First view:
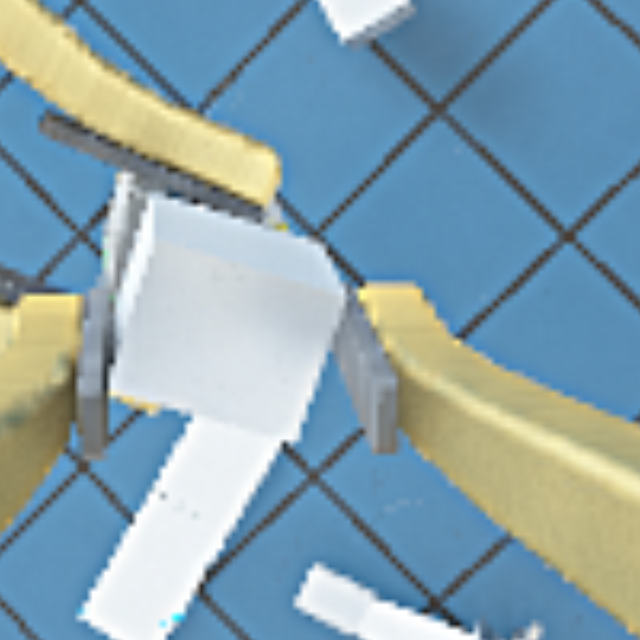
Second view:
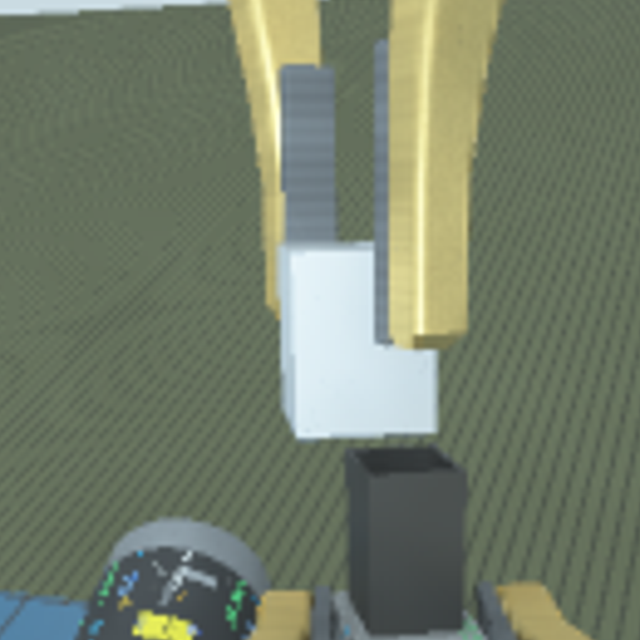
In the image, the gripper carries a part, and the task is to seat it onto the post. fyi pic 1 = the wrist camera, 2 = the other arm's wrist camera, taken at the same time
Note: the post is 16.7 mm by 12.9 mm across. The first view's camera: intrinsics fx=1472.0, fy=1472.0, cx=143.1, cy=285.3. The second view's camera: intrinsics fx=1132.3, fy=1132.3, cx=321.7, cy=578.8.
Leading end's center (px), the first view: x=214, y=284
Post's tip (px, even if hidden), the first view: x=198, y=321
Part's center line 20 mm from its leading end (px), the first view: x=224, y=337
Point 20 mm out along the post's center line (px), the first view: x=206, y=376
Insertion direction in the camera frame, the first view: [-0.01, -0.28, 0.96]
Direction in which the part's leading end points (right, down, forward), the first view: [-0.01, -0.28, 0.96]
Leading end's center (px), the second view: x=354, y=421
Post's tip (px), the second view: x=403, y=459
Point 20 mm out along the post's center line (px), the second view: x=403, y=307
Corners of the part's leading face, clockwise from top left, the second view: x=283, y=409, x=404, y=404, x=435, y=434, x=296, y=440
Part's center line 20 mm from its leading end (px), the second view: x=352, y=264
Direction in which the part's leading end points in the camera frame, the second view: [0.02, 0.95, 0.33]
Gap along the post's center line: 6 mm
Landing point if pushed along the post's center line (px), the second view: x=355, y=462
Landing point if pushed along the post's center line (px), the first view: x=212, y=271
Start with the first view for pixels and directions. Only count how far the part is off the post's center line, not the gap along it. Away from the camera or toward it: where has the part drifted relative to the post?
Toward it
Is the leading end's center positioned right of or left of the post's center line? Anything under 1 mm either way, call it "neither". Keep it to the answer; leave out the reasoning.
Right
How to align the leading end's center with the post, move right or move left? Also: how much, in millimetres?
Left, 3 mm
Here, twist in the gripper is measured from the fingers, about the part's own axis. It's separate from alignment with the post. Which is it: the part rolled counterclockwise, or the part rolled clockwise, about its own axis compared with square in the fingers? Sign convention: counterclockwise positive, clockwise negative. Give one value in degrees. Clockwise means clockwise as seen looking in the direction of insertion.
-18.5
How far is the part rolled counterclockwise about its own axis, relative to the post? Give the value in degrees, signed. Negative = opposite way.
-2.5
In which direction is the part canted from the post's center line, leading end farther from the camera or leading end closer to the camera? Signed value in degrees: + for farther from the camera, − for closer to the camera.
0.0
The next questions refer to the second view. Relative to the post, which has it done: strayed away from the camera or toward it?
toward
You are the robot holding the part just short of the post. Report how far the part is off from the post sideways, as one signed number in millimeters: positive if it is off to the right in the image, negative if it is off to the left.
-6 mm
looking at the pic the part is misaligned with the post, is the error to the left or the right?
to the left
